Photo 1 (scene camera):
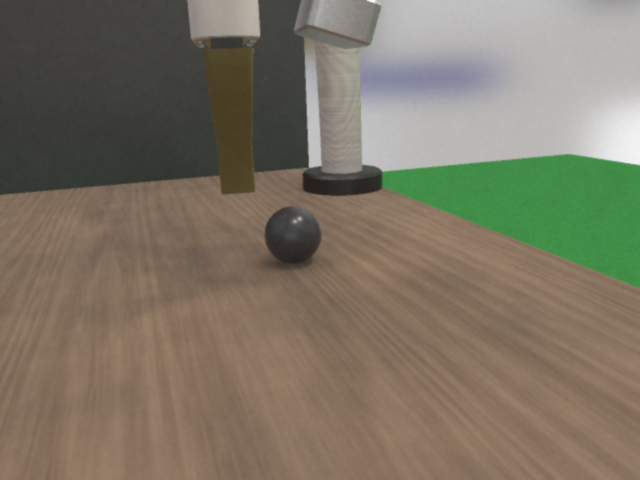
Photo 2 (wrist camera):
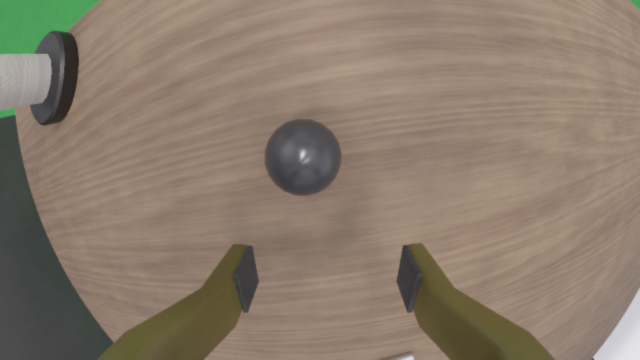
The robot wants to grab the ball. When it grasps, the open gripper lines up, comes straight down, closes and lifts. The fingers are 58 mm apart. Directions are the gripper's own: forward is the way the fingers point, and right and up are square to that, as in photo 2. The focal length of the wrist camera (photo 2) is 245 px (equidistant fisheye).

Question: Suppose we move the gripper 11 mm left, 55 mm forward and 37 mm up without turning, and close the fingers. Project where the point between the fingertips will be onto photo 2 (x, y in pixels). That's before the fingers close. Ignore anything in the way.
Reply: [307, 148]

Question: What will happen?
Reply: It's held firmly, and lifts cleanly.
